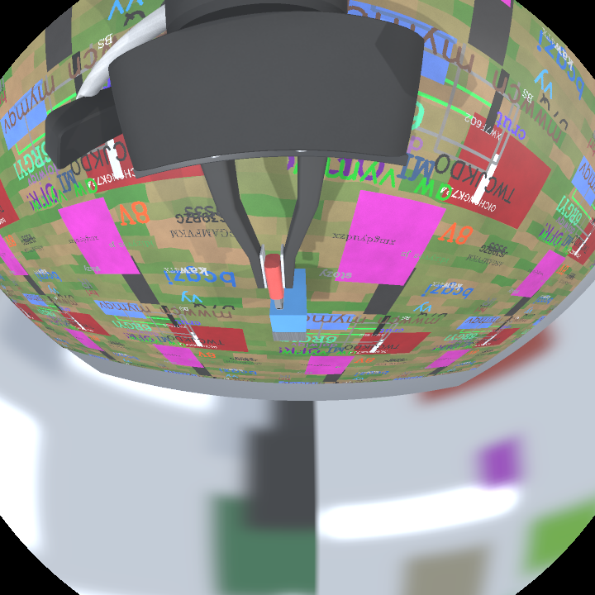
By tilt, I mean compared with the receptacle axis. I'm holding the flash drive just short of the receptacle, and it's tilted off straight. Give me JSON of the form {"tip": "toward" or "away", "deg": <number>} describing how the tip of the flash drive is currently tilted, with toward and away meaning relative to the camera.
{"tip": "toward", "deg": 2.5}

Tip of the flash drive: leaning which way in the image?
Right

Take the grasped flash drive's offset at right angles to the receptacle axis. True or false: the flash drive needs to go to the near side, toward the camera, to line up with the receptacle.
False
